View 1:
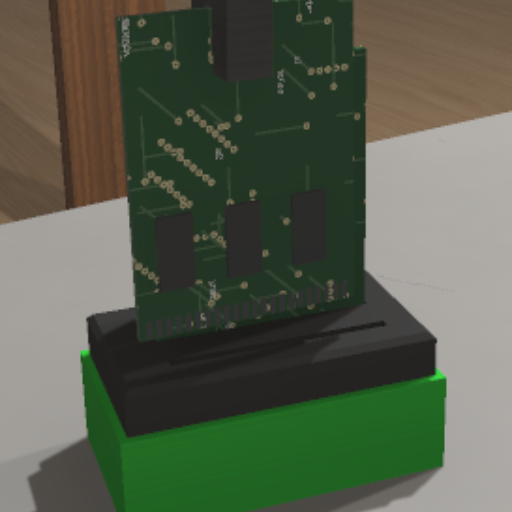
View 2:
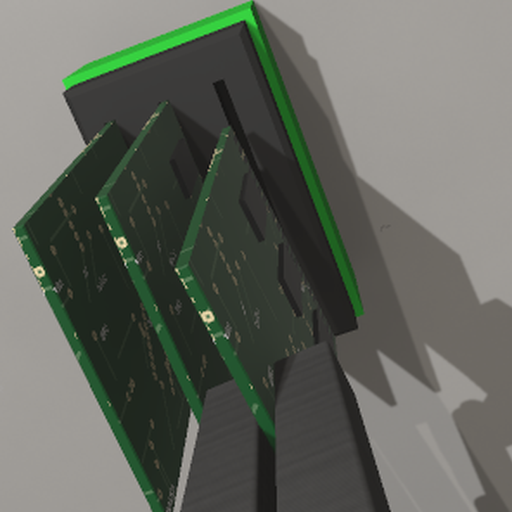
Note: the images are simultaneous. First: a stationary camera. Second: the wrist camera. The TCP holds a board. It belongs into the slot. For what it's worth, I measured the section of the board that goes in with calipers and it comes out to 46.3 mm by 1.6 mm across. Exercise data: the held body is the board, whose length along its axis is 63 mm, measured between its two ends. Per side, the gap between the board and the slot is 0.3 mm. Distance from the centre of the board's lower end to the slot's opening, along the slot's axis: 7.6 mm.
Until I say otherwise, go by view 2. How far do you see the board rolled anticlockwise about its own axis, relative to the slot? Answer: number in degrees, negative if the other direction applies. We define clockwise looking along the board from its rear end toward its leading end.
5
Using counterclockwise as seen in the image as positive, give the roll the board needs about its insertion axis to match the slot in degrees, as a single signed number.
-5
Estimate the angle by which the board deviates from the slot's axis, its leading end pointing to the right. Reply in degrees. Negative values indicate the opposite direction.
1
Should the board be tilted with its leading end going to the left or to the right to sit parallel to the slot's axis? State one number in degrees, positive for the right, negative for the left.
-1
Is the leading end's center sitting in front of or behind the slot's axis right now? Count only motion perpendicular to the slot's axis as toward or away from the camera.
Behind
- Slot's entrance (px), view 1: (280, 342)
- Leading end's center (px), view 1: (249, 317)
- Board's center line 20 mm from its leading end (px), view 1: (246, 223)
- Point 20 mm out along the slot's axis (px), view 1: (278, 252)
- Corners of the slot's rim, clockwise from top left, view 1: (167, 360), (383, 320), (387, 325), (170, 365)
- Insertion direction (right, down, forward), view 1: [0.02, 0.94, 0.35]
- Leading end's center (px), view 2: (281, 237)
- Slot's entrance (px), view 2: (262, 193)
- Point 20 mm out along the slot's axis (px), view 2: (260, 229)
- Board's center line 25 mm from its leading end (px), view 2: (279, 294)
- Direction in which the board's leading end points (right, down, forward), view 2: [0.03, -0.30, 0.95]
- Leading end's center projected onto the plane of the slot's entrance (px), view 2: (280, 223)
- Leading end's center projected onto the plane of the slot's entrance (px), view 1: (250, 351)
